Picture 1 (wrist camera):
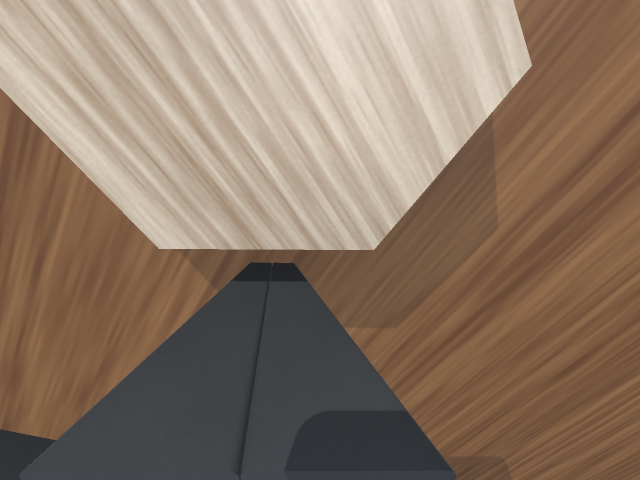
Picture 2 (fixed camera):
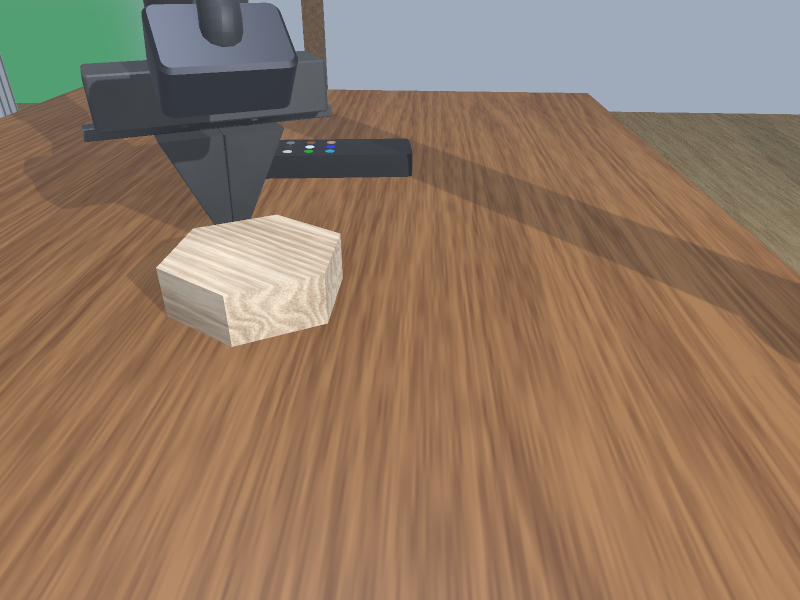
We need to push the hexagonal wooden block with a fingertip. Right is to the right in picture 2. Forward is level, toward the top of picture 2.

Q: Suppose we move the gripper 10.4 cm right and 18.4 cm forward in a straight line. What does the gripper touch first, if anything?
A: The remote
